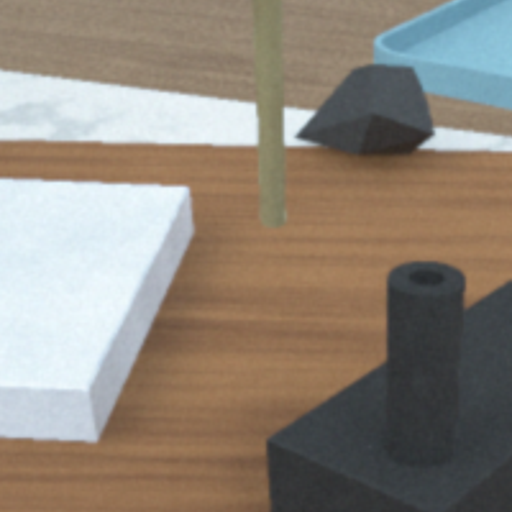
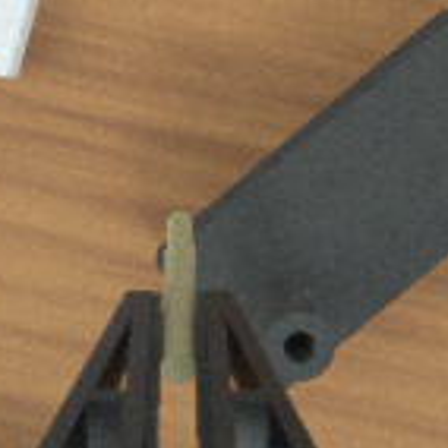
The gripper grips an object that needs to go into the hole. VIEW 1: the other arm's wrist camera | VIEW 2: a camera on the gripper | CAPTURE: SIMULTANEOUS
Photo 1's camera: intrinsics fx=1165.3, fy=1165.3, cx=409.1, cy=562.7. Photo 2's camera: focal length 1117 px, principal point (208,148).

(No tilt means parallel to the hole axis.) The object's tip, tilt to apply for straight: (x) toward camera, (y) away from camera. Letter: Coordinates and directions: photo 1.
x
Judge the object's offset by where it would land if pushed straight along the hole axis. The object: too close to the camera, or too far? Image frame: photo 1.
Too far
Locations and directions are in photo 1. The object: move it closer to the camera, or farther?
Closer
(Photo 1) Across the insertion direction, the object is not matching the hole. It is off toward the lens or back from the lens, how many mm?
Back from the lens, 16.8 mm.
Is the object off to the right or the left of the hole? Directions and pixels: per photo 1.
It's off to the left.
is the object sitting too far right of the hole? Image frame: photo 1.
no
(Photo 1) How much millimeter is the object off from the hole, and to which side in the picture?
23.5 mm to the left
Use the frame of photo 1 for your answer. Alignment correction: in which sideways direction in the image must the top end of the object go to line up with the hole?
Left
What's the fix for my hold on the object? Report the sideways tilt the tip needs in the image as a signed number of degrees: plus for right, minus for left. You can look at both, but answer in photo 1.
2°
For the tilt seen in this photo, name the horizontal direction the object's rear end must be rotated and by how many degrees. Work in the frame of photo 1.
Left, 2°
